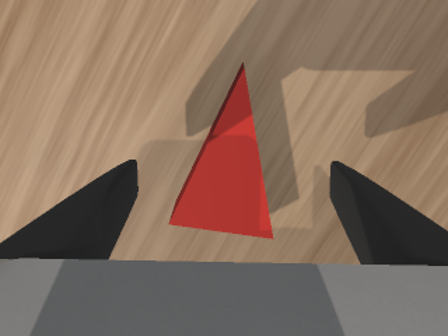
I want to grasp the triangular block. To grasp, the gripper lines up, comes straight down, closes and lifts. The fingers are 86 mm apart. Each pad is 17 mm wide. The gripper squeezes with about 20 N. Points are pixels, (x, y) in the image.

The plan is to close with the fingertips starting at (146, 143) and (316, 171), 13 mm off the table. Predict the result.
It's held firmly, and lifts cleanly.
